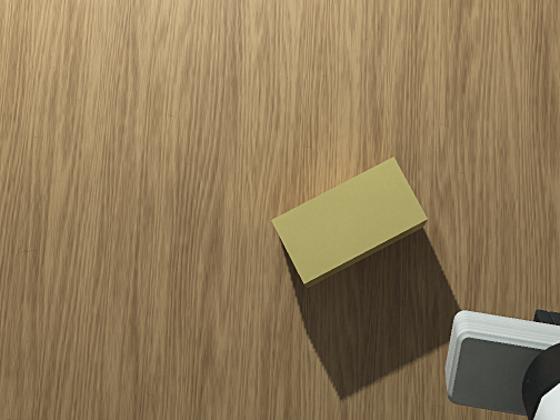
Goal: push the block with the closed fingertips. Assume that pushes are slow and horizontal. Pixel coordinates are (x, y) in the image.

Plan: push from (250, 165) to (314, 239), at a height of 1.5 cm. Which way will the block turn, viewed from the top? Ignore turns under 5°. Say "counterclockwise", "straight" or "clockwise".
counterclockwise
